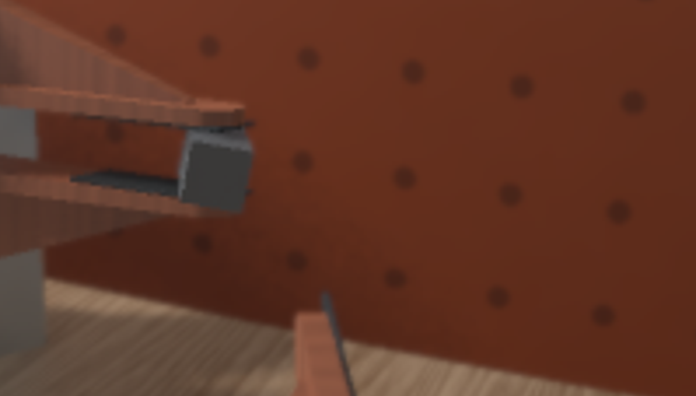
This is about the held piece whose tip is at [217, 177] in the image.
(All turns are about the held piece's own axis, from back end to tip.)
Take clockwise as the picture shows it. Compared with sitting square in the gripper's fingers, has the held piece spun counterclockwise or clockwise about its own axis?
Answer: Clockwise
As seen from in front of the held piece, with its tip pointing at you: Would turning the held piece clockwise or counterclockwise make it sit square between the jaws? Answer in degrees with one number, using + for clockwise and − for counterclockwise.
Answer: -9
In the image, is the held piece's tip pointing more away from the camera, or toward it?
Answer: Toward
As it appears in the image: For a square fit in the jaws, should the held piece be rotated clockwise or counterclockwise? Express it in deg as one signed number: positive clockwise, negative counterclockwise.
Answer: -9
